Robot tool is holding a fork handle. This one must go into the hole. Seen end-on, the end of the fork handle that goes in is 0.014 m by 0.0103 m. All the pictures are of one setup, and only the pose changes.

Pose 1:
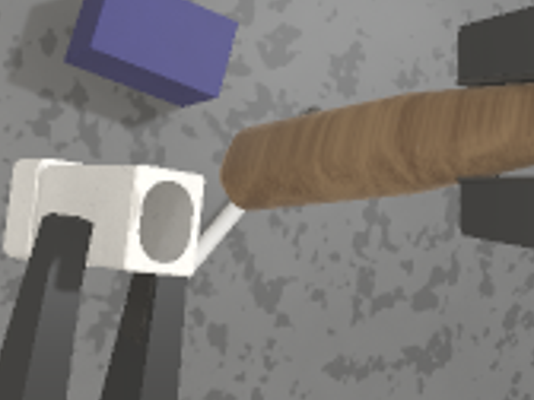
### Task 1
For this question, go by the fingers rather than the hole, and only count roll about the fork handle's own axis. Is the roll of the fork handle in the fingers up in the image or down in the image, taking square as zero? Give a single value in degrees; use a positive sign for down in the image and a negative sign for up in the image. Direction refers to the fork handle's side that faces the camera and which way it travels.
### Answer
-26
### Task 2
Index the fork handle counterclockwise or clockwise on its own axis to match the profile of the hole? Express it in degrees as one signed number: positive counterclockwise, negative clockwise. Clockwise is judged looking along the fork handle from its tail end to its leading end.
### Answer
17
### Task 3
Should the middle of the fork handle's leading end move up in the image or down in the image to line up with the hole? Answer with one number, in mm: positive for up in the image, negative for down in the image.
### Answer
-9.2
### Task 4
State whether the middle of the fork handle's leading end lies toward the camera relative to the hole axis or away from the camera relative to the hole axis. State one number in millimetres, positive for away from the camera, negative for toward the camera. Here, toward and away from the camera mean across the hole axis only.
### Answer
0.5
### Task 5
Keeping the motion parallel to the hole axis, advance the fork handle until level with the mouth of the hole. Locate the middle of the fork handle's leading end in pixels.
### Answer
(171, 171)
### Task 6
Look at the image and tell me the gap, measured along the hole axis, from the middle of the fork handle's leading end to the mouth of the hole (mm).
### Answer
18.5

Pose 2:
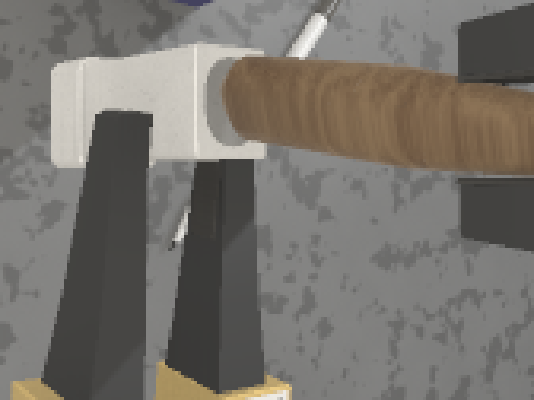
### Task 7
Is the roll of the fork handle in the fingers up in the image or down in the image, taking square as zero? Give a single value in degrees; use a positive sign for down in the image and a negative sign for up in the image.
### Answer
21
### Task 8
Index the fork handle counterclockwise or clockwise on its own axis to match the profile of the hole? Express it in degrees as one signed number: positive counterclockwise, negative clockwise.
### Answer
-21
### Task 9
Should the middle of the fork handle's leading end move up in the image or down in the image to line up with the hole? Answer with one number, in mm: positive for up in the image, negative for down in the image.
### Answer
-0.8
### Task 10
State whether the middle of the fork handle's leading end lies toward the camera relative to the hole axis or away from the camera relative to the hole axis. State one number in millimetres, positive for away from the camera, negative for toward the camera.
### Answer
-1.4
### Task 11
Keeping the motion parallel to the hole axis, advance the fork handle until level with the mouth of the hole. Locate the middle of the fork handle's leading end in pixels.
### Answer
(225, 97)
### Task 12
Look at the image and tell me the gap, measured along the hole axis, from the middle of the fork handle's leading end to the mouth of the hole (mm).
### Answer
3.1

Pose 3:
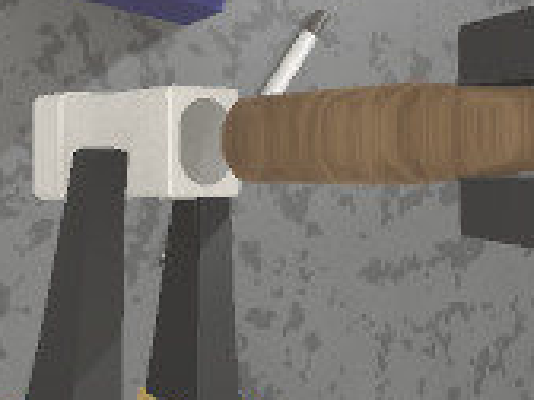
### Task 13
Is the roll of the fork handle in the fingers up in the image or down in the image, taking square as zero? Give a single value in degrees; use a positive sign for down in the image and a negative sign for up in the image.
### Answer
0
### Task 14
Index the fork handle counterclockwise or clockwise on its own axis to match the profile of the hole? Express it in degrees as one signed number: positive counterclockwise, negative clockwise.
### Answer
0
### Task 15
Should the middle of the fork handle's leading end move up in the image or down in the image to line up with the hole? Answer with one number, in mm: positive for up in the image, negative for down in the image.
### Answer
0.0
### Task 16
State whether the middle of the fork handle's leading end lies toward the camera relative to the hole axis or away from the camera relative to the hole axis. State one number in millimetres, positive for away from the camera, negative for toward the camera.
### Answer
0.0
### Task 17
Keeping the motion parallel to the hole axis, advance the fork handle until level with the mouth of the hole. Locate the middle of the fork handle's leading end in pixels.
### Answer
(206, 141)
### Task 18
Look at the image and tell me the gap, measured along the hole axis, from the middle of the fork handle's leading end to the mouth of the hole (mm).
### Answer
7.9

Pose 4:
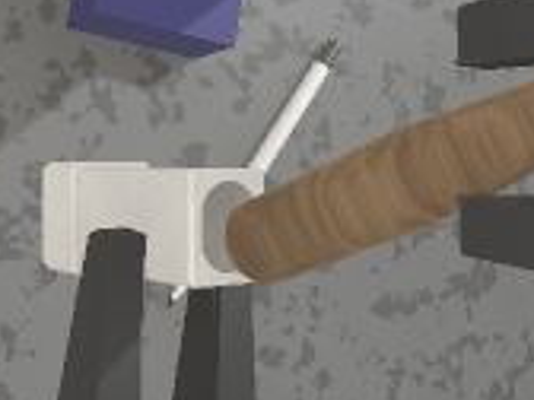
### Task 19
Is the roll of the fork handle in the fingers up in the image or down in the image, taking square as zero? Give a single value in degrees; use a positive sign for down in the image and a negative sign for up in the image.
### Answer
19
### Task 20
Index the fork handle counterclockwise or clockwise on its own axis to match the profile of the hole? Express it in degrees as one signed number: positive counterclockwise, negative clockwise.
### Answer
-19
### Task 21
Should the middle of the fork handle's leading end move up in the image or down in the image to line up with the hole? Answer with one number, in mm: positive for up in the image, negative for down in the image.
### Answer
3.7
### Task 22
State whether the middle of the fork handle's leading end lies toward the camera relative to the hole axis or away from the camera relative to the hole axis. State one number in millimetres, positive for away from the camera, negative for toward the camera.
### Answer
1.9
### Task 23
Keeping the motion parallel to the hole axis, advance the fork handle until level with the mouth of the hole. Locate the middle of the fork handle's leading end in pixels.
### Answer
(236, 250)
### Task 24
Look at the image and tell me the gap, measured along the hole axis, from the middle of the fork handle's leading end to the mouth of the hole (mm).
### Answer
1.5

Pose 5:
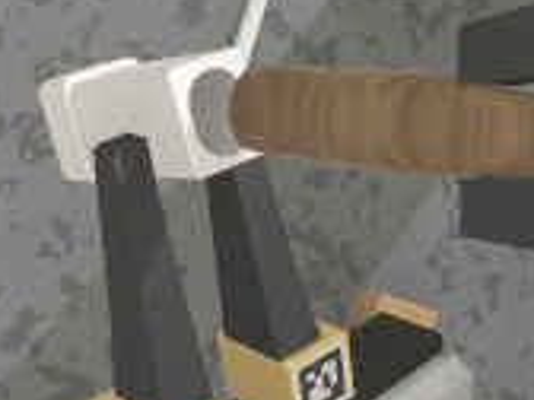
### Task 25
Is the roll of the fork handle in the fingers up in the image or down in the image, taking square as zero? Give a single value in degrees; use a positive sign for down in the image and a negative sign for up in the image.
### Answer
0
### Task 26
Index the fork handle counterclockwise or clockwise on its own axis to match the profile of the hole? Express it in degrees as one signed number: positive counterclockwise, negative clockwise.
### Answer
19
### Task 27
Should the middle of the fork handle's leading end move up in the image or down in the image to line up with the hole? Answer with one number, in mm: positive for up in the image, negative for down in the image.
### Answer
-0.5
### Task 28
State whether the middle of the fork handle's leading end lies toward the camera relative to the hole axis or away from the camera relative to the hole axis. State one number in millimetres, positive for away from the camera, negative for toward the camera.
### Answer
2.4
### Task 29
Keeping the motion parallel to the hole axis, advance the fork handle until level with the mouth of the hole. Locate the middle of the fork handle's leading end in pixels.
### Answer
(231, 108)
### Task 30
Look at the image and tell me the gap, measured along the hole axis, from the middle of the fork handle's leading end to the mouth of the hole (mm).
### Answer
3.3

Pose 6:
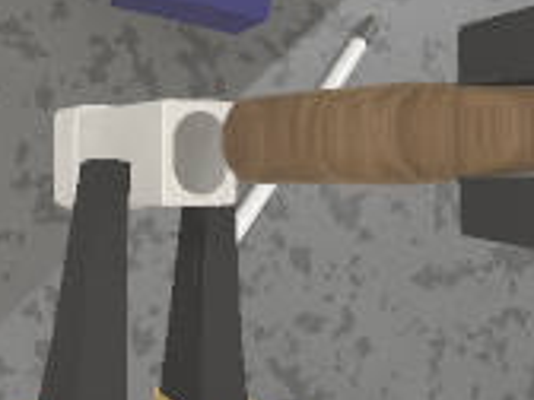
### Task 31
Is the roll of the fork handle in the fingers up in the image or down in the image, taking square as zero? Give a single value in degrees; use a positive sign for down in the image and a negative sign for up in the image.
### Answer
0
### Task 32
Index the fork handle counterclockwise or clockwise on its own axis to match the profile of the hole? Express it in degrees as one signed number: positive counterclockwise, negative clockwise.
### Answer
0
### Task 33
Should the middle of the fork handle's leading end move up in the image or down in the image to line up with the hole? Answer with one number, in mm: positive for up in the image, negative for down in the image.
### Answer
-1.8
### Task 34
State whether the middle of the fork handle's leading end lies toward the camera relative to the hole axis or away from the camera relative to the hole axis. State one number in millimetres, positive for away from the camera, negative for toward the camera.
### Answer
-1.7
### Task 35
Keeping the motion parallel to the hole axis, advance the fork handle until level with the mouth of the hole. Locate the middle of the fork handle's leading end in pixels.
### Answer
(192, 143)
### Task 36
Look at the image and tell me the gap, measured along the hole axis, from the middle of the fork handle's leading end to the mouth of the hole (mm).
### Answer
14.0

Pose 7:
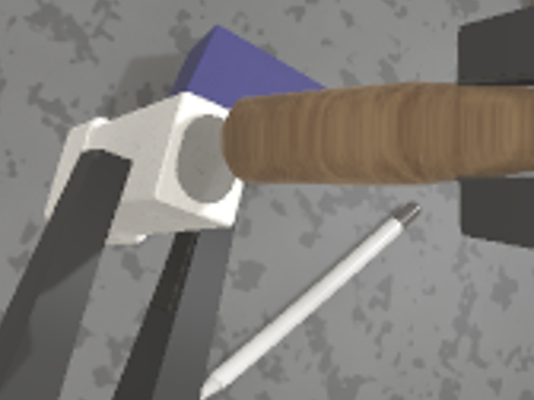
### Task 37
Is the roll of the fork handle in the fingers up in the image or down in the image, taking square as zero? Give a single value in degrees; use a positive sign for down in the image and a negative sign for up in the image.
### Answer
-3
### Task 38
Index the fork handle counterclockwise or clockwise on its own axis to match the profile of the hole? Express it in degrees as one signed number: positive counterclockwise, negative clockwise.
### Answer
-18
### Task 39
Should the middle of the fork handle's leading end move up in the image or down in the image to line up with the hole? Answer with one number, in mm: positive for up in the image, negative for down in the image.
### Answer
-1.9
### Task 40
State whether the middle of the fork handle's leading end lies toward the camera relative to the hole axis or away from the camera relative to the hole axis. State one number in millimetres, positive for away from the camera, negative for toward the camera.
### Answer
3.8
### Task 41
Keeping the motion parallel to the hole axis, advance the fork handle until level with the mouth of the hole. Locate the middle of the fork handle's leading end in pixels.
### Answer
(225, 143)
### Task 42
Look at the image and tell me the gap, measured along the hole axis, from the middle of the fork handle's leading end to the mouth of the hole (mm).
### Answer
3.1

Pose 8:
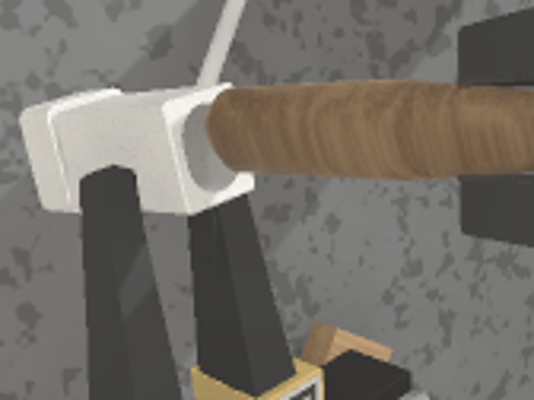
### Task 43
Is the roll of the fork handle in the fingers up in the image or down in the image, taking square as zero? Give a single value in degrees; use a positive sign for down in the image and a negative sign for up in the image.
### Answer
27
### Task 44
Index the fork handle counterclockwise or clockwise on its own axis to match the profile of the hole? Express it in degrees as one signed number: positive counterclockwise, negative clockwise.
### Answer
-11
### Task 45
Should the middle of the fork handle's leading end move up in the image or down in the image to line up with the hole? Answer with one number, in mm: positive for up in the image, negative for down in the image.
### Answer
-2.8
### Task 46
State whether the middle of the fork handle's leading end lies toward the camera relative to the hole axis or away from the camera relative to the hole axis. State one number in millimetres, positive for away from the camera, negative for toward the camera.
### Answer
-0.7
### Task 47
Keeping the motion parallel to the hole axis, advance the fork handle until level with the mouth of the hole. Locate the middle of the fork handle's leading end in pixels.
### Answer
(208, 130)
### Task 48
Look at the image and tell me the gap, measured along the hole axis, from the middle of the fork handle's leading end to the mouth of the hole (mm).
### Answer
3.2
